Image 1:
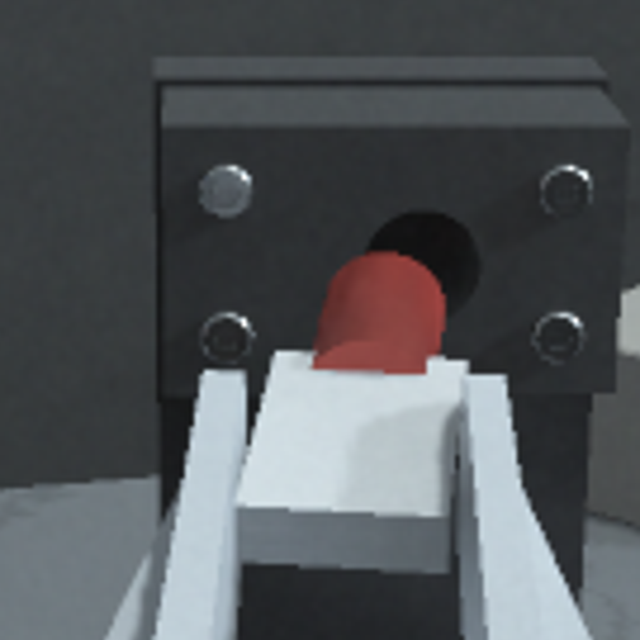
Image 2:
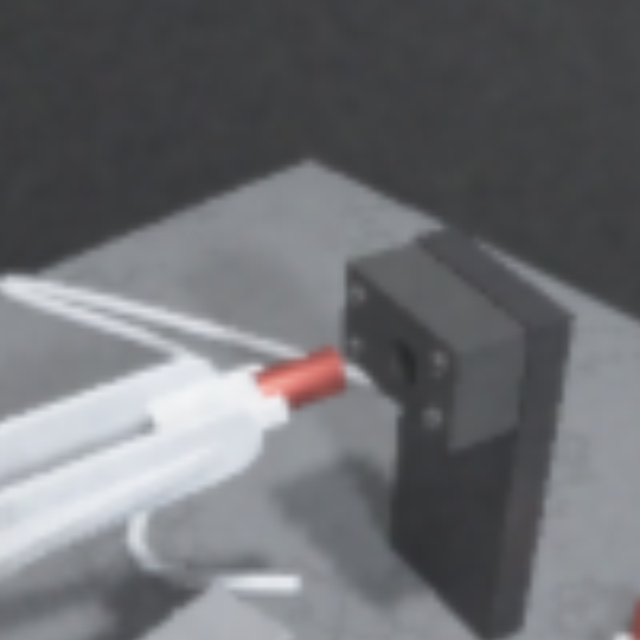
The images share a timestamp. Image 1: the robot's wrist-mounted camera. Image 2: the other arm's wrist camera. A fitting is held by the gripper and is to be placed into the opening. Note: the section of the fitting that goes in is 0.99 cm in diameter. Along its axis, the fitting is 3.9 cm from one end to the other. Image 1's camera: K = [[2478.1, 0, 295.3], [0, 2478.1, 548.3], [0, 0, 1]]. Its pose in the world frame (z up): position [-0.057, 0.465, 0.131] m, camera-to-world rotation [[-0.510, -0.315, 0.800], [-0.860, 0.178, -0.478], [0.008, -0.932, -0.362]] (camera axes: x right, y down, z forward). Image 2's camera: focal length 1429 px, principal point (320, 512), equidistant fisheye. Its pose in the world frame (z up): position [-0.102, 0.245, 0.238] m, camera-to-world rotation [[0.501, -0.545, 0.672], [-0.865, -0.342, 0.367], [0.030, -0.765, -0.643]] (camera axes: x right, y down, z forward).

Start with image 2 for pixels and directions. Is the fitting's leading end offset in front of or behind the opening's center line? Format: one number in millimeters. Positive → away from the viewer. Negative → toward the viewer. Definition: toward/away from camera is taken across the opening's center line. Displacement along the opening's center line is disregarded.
3.0

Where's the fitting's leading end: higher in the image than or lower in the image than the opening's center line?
Higher

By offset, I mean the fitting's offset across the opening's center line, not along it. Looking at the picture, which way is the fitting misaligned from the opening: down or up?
Up

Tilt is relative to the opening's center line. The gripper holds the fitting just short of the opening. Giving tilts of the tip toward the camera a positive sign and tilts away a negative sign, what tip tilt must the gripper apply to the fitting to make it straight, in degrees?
-12°

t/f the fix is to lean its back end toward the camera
true

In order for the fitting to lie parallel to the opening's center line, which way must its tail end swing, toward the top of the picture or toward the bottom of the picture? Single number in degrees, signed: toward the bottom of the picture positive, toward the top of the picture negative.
-1

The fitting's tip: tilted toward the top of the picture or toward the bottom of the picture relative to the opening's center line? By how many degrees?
1° up
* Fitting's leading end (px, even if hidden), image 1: (385, 305)
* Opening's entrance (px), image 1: (421, 268)
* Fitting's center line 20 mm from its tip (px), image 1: (364, 415)
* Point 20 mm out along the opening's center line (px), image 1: (443, 332)
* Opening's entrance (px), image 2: (402, 362)
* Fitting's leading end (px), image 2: (337, 368)
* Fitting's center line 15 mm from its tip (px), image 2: (269, 392)
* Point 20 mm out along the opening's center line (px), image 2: (319, 389)
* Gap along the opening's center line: 13.1 mm
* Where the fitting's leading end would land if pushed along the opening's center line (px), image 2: (391, 351)
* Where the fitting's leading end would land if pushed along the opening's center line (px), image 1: (374, 265)
